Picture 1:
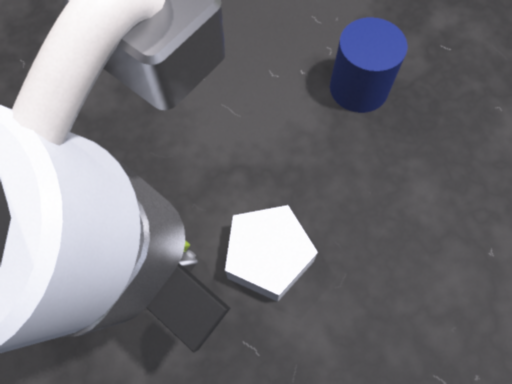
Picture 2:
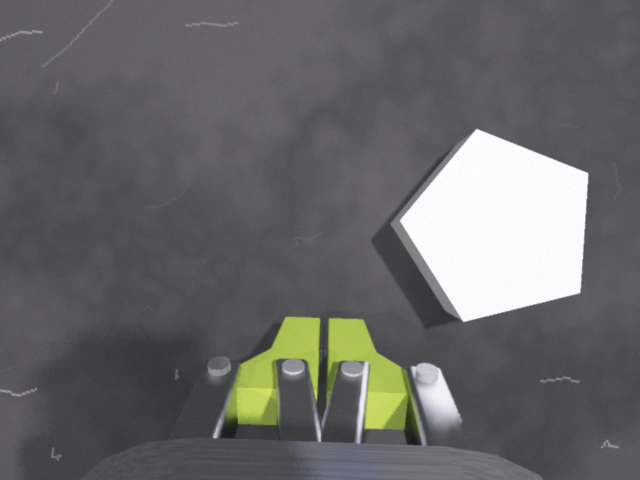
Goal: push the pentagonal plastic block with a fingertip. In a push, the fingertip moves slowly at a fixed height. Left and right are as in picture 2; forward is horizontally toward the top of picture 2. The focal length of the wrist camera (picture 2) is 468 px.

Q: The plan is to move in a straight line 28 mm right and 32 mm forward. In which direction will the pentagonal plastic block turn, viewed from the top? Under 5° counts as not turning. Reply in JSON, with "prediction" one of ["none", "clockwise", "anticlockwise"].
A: {"prediction": "clockwise"}

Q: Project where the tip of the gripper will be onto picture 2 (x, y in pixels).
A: [431, 209]

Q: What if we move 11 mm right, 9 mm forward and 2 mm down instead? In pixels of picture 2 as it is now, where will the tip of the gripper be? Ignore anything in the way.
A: [364, 297]

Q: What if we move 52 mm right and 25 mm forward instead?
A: [527, 236]
